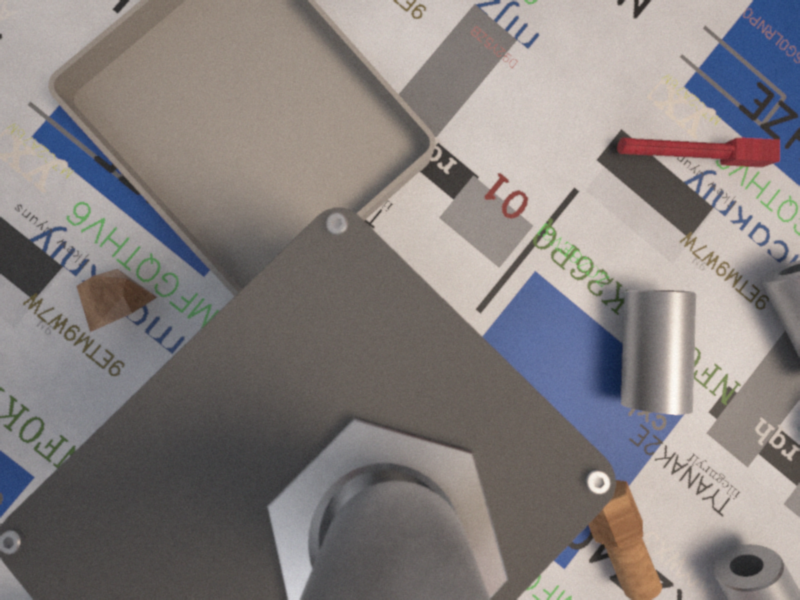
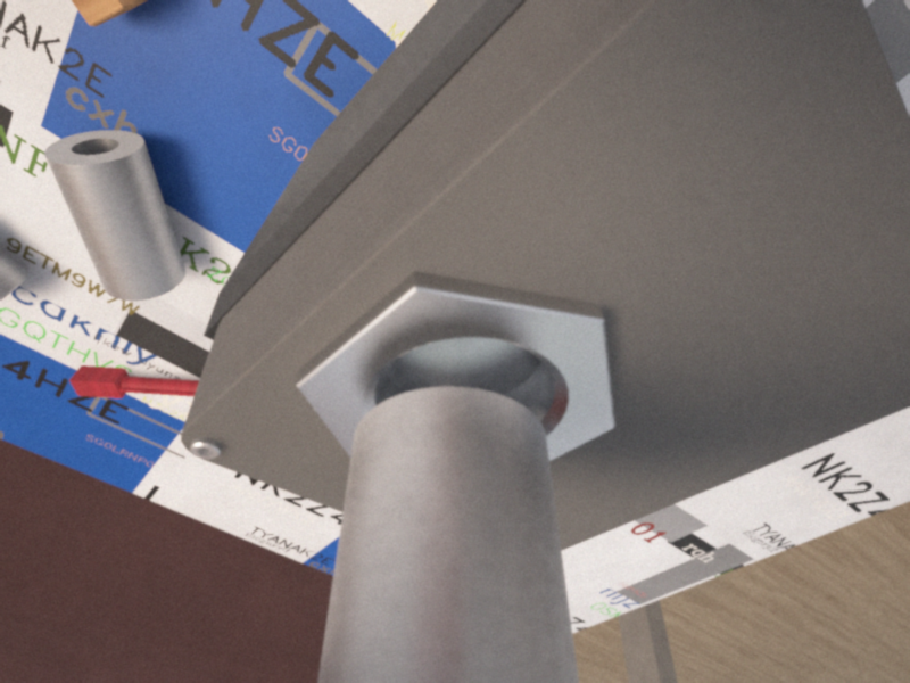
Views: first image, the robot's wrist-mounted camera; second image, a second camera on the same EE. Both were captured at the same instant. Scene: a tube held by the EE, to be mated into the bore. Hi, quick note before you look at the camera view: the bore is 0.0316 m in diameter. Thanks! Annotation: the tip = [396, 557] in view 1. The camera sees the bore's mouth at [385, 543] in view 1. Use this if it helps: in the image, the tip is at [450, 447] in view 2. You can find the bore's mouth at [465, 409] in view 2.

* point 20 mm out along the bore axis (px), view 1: [377, 582]
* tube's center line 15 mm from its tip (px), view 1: [395, 589]
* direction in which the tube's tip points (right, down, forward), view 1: [0.00, 0.11, 0.99]
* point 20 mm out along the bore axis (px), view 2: [473, 517]
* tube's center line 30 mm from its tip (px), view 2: [448, 649]
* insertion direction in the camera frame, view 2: [-0.04, -0.72, 0.69]
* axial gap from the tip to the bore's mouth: 7.7 mm
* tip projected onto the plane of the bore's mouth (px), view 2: [448, 409]
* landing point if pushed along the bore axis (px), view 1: [398, 543]
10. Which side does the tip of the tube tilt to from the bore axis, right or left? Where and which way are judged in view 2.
right
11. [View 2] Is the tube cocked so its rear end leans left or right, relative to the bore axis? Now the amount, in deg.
left, 3 degrees
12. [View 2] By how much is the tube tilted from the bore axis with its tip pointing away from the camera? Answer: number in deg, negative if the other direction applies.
0
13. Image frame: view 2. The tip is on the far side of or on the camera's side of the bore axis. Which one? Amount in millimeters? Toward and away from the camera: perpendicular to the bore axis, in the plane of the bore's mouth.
camera's side, 0.2 mm
